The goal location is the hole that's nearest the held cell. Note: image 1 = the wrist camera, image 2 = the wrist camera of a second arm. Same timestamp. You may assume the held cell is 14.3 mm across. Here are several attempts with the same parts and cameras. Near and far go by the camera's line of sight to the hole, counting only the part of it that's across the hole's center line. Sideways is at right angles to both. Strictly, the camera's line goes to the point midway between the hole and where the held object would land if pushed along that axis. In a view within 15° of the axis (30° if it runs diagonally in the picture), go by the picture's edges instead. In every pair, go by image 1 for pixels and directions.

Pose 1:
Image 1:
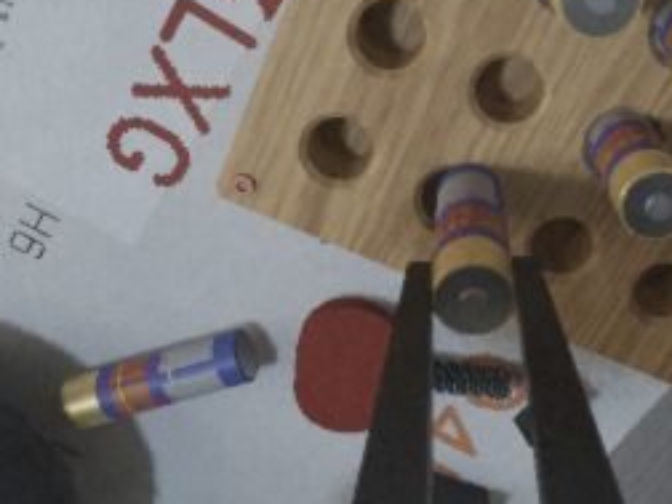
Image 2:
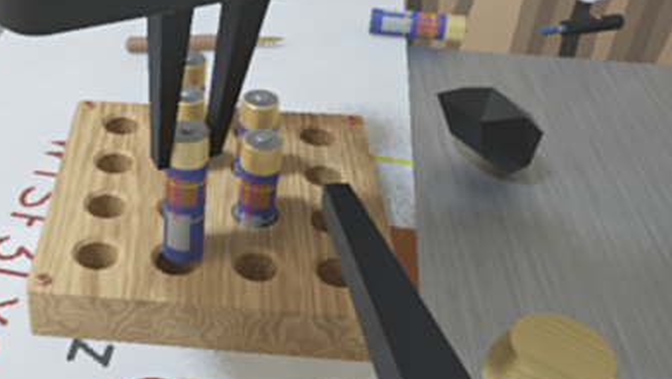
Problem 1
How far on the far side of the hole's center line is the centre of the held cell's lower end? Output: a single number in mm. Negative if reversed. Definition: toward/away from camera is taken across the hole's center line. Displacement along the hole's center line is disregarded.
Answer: -2
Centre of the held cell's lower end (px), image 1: (469, 192)
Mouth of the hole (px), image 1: (453, 201)

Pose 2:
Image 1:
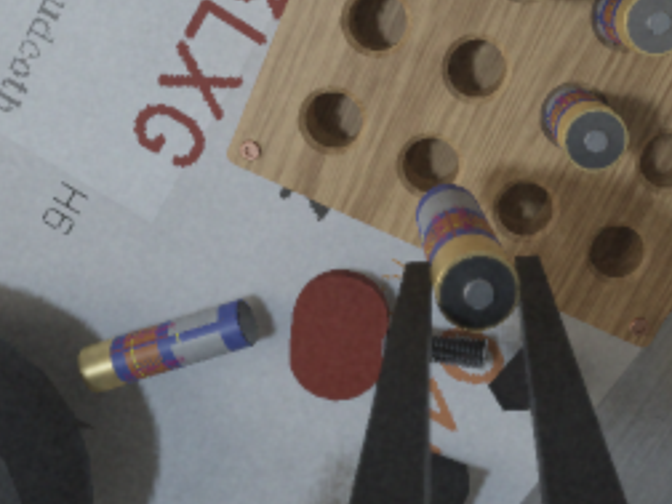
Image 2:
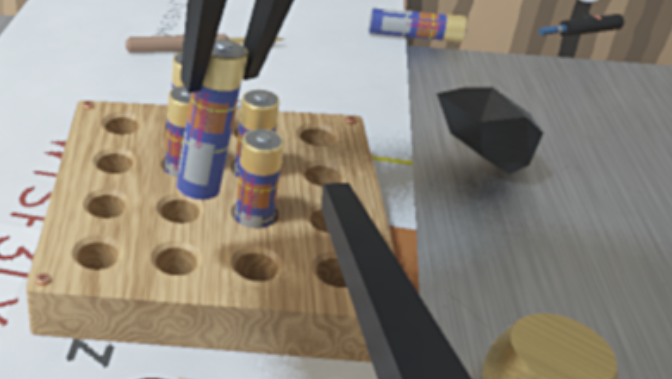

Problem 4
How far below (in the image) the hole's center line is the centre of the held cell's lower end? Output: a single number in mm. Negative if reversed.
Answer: 4
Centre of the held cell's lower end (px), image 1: (447, 214)
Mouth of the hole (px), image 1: (430, 166)

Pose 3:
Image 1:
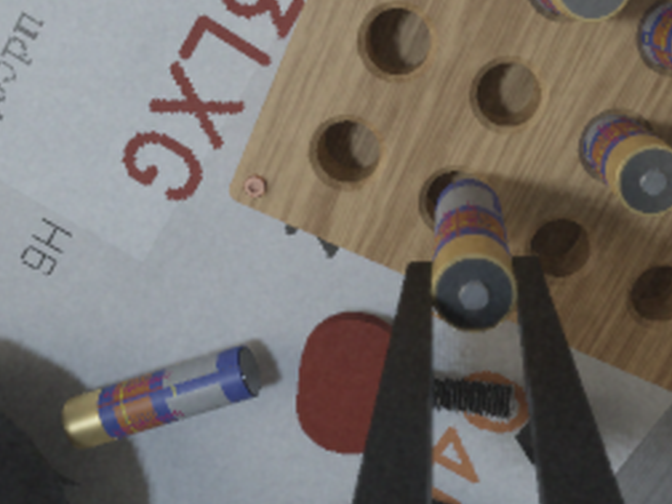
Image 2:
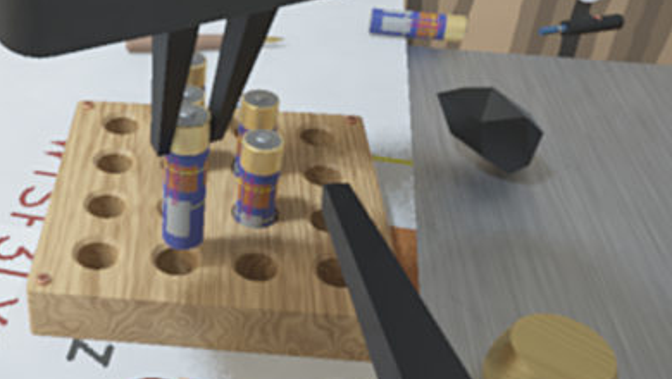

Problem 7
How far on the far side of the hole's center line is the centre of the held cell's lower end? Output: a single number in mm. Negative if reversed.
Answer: -1
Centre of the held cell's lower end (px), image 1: (468, 209)
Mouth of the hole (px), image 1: (456, 203)

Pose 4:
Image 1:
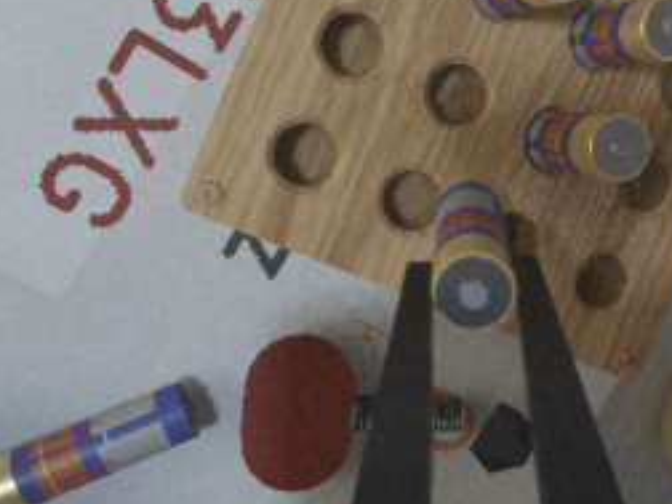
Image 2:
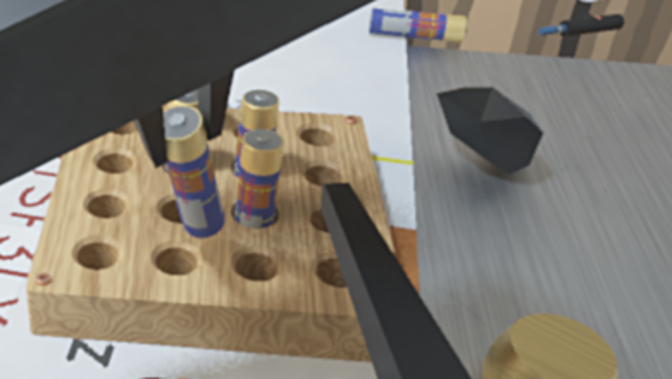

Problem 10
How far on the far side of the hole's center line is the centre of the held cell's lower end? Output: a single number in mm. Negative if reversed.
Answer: 9
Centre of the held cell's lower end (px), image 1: (469, 212)
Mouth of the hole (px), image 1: (414, 201)

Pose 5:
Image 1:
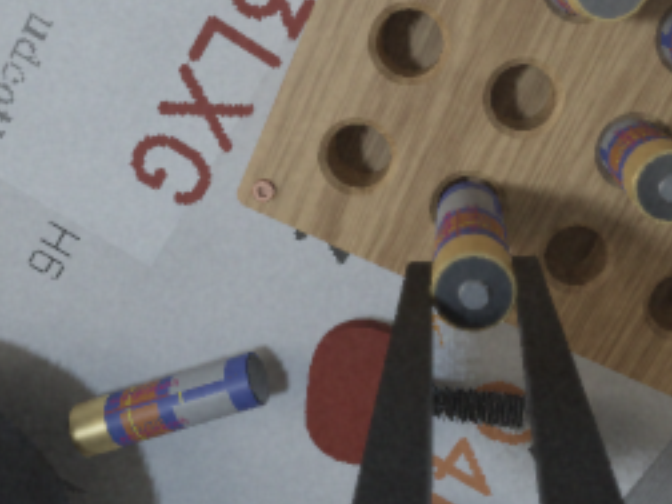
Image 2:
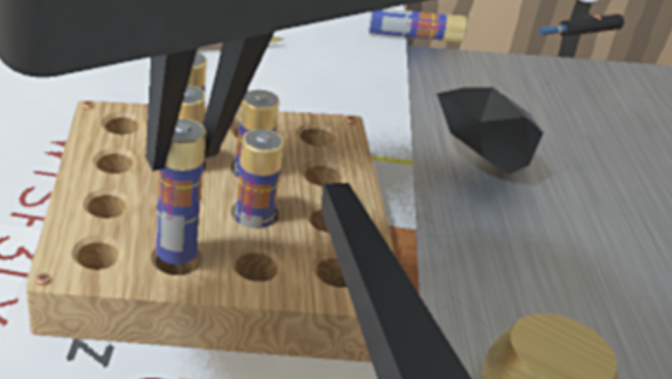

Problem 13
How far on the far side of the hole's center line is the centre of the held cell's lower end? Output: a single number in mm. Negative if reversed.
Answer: 0
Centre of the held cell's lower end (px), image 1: (469, 212)
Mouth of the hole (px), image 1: (469, 208)
